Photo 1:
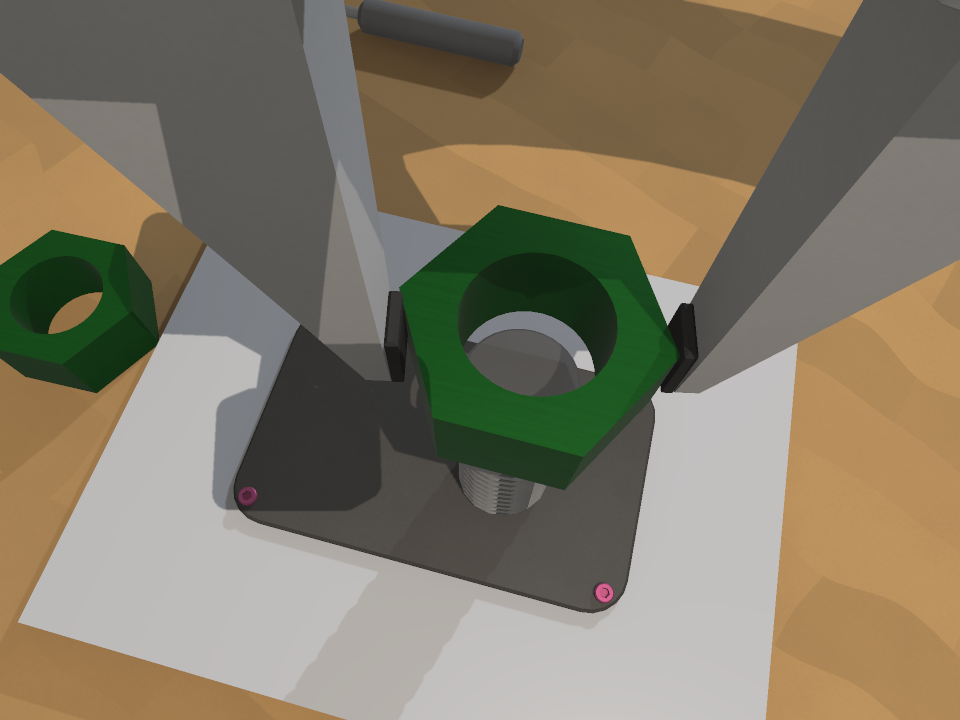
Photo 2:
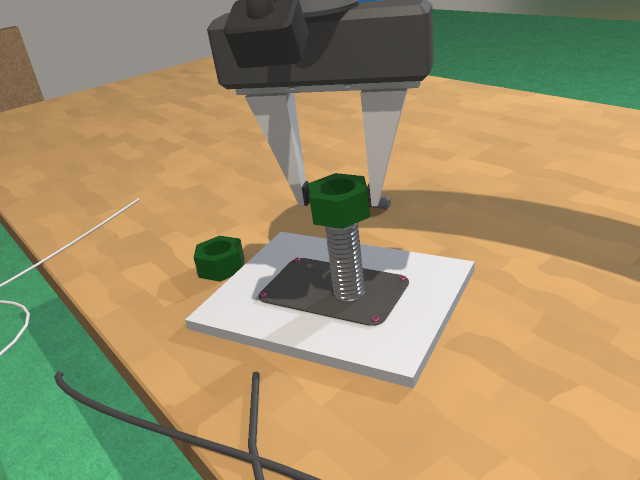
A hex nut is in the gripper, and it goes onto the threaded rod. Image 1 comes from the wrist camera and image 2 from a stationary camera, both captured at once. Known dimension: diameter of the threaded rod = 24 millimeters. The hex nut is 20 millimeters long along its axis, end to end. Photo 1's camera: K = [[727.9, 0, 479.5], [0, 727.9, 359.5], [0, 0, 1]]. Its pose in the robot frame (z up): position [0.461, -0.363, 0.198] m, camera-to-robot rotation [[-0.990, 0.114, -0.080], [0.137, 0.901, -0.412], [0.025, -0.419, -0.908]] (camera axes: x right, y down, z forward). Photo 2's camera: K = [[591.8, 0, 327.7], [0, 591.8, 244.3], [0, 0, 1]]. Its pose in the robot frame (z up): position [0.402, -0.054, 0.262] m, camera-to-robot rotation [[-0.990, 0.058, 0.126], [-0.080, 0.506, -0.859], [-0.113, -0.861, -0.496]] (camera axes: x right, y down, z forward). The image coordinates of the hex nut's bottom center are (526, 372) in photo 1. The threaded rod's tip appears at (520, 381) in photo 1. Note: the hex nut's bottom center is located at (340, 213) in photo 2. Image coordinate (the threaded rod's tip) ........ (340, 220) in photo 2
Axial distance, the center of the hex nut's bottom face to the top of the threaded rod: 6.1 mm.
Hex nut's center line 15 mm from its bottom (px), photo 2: (338, 193)
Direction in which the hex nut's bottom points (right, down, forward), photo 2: [0.12, 0.85, 0.51]
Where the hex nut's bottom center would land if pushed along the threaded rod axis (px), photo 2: (341, 221)
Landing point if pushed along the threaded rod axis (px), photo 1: (523, 385)

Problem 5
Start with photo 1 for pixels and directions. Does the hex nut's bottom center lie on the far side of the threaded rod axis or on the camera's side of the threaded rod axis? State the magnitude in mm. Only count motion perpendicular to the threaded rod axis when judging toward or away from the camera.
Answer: 0.7 mm to the camera's side

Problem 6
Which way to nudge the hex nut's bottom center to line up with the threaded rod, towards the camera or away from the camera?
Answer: Away

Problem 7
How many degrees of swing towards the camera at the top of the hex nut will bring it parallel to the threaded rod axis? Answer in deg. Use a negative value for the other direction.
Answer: -1

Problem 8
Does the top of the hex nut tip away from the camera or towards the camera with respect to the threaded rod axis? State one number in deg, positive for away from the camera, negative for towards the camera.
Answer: -1

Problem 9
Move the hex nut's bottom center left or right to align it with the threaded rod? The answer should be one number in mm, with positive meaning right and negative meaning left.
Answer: -0.7

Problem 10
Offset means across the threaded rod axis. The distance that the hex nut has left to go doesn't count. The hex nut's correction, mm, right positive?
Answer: -0.7 mm

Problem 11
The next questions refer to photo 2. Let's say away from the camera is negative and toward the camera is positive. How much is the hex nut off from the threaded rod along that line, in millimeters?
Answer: +0.9 mm

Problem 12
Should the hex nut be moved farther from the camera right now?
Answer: Yes
